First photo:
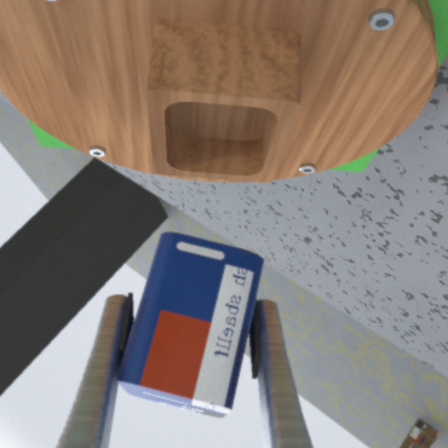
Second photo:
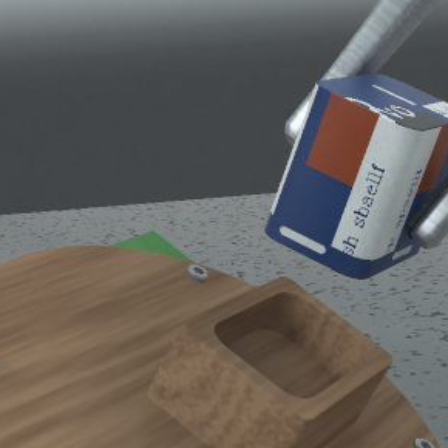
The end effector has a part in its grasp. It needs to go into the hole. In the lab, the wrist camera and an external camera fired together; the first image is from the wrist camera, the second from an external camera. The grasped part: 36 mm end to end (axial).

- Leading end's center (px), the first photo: [209, 265]
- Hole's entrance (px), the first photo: [217, 143]
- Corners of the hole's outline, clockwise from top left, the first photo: [163, 99], [282, 109], [260, 177], [167, 169]
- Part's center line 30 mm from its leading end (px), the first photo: [180, 377]
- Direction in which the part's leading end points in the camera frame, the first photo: [0.23, -0.88, 0.41]
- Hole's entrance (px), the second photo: [295, 342]
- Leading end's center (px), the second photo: [344, 241]
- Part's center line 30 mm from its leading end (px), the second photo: [388, 123]
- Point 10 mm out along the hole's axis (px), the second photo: [313, 310]
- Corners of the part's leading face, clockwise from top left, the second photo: [255, 231], [331, 205], [424, 251], [359, 283]
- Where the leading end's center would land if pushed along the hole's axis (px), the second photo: [280, 351]
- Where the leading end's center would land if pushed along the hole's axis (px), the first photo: [216, 155]
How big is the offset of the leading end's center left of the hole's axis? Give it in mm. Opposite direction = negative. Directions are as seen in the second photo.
2.0
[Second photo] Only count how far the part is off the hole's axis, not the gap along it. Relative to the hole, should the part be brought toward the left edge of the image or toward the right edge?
It should be brought toward the right edge.
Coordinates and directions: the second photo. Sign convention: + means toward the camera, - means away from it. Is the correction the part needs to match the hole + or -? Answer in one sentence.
The correction is -.
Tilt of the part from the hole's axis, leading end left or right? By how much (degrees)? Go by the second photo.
Right, 9°
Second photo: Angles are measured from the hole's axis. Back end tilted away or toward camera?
away
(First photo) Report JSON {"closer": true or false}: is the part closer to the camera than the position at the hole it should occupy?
{"closer": false}
